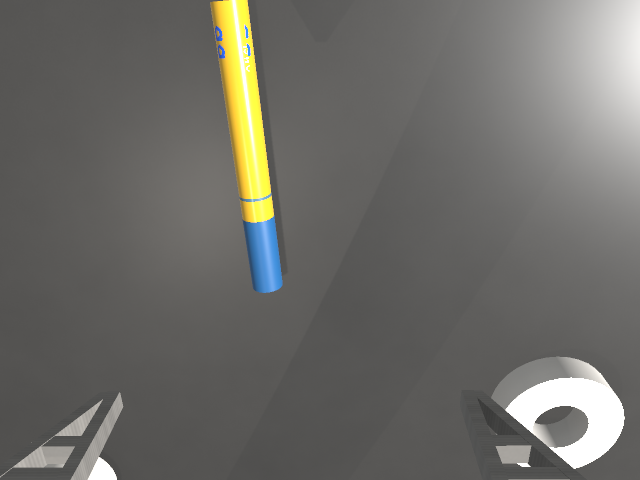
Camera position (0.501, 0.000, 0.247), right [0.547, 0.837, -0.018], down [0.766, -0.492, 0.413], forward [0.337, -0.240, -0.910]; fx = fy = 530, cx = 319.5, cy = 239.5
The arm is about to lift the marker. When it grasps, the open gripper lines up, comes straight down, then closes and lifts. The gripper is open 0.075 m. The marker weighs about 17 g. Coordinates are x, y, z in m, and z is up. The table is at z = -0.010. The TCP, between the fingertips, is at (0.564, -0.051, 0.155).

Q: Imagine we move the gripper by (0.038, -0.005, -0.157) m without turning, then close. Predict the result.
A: A finger hits the marker on the way in.

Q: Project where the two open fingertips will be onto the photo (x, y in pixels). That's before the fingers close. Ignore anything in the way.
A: (272, 243) and (417, 241)

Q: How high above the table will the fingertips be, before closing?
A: 0.008 m

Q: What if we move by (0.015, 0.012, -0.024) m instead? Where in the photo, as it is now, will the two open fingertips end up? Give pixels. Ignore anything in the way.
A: (224, 357) and (506, 356)

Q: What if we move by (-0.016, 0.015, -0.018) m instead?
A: (151, 276) and (469, 273)
